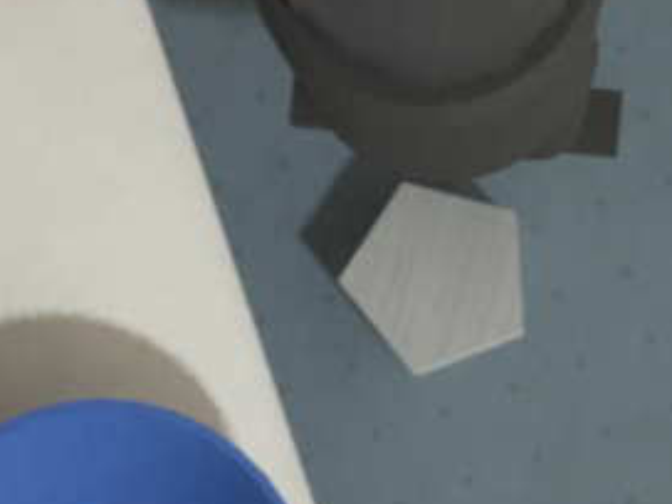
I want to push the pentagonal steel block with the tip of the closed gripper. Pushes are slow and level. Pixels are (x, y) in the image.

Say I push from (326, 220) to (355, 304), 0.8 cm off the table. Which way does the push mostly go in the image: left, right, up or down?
down

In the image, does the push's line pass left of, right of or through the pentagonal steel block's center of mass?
Left of it

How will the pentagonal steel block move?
It slides, and turns counterclockwise by about 25° (seen from above).
